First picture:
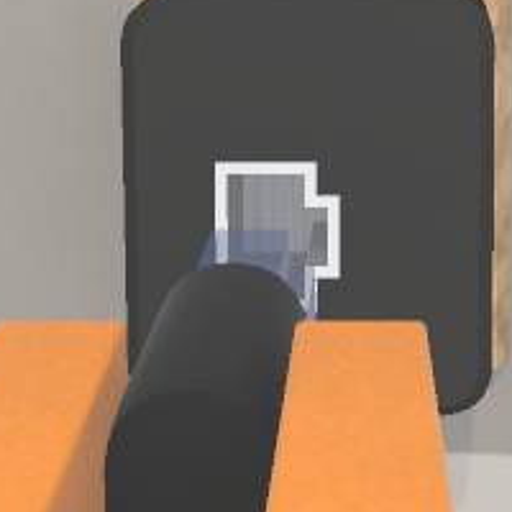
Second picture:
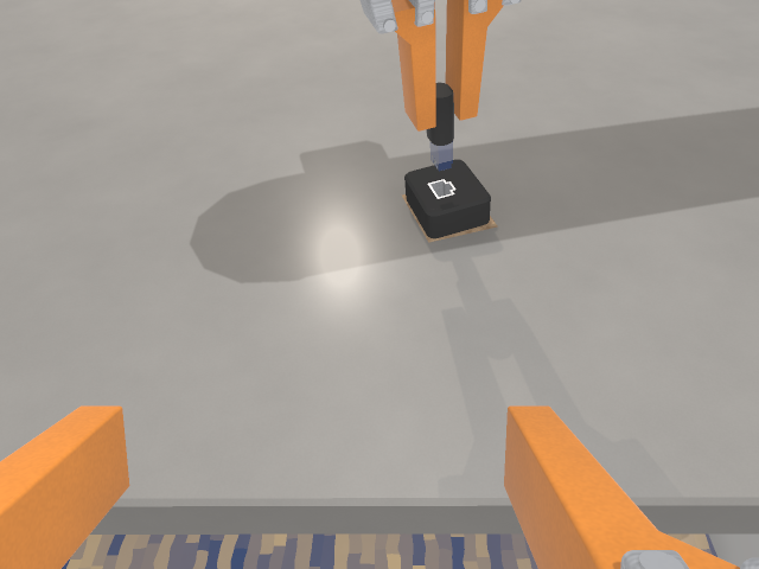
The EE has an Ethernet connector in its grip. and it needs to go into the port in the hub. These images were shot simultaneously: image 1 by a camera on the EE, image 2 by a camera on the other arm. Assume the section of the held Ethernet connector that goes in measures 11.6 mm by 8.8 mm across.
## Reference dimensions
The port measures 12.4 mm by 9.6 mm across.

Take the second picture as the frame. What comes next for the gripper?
It's lined up and straight, so push it straight in.
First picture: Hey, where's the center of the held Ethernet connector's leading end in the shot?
(251, 293)
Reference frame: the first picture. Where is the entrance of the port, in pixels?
(266, 237)
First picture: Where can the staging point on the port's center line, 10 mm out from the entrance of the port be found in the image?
(256, 269)
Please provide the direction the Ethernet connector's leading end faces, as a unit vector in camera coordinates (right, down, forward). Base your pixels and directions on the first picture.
[0.00, -0.12, 0.99]
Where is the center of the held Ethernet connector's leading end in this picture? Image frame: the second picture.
(440, 163)
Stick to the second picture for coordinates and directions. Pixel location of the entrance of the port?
(440, 188)
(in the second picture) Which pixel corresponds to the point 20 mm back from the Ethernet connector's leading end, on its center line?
(440, 128)
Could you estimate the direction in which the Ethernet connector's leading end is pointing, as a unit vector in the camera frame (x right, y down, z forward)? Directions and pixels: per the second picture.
[0.10, 0.69, 0.72]
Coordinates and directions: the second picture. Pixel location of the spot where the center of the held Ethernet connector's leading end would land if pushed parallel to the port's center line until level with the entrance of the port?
(441, 189)
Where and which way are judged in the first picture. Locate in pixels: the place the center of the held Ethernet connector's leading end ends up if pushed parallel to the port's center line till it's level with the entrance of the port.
(267, 239)
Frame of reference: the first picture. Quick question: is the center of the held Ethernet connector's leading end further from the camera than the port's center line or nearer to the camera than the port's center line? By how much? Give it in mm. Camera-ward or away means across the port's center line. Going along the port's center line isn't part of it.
0 mm
